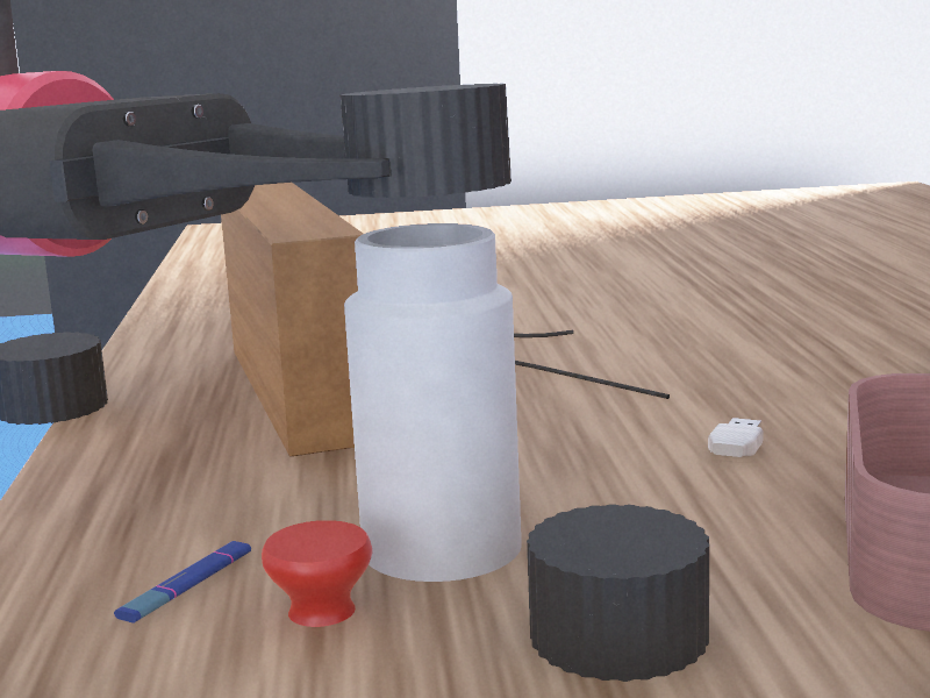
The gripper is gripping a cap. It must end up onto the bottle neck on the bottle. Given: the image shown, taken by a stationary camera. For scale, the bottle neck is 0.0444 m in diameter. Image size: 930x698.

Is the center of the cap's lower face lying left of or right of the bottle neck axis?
right
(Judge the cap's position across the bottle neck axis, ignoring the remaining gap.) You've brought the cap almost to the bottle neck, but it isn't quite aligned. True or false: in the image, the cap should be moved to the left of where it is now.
True
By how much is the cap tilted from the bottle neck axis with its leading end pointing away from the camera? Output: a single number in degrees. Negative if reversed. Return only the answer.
-2.3
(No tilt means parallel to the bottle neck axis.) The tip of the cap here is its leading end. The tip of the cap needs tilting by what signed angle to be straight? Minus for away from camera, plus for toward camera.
-2.3°
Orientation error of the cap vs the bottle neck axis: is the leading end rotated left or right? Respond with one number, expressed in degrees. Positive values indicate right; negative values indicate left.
1.1
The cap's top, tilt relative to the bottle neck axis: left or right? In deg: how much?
left, 1.1°
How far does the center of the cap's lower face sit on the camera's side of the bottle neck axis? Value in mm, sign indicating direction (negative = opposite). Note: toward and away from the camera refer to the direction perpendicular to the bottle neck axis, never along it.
0.6
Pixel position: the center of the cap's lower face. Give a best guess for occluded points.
(429, 187)
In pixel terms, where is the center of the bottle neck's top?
(425, 235)
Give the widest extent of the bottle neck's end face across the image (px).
135 px
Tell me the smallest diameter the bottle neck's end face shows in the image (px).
24 px
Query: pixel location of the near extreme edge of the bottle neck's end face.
(425, 248)
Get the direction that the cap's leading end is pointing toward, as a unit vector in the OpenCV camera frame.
[0.07, 0.97, 0.23]
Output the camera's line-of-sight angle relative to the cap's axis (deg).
84.1°
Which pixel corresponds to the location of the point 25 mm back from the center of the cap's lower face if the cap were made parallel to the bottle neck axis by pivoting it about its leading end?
(425, 105)
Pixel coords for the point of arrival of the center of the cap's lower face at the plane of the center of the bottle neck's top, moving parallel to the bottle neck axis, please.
(432, 235)
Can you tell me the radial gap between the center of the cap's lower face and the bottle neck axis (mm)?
2.4 mm
